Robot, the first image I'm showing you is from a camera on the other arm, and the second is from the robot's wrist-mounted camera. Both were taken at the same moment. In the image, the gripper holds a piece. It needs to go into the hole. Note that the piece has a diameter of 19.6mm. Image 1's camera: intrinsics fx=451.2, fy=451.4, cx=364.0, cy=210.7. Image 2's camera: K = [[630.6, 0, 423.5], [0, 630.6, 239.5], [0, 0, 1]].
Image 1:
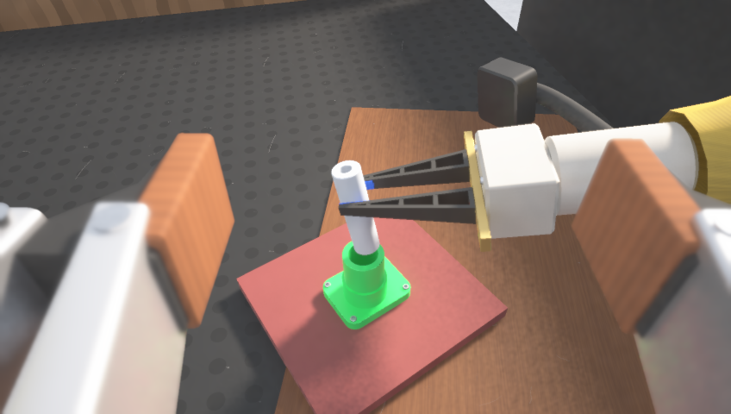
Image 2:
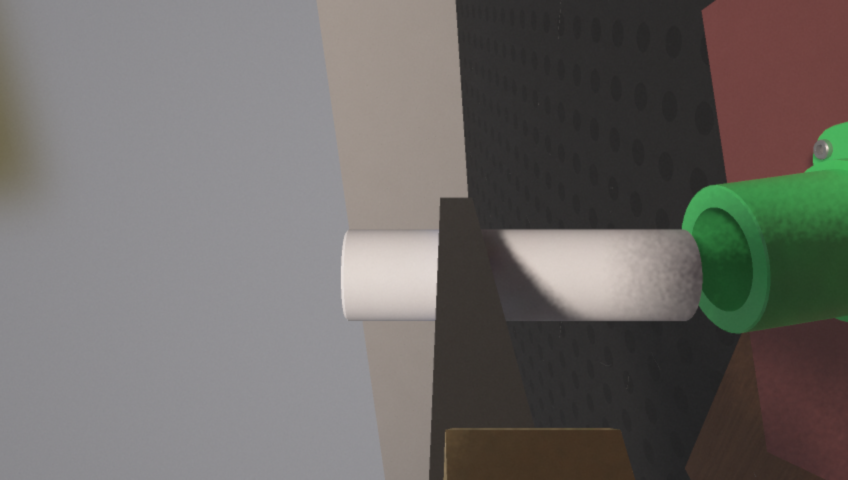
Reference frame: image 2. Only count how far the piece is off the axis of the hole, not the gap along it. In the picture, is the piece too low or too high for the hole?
It's too low in the picture.
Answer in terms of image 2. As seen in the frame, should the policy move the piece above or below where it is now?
Above
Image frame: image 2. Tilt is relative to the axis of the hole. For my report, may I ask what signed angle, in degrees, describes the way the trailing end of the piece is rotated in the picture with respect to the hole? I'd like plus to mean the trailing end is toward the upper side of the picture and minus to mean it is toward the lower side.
+9°
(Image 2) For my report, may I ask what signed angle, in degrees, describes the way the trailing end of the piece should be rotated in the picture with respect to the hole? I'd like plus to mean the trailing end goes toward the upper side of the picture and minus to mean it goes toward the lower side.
-9°
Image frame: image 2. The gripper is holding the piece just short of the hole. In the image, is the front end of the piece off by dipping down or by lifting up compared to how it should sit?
down
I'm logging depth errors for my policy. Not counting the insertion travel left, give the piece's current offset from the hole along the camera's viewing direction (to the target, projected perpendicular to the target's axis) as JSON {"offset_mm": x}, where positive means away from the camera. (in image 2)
{"offset_mm": -2}
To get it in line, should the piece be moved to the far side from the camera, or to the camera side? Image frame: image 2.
To the far side from the camera, 2 mm.
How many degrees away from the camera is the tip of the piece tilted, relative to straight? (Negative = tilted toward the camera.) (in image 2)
-5°
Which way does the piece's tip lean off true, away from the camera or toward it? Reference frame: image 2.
Toward
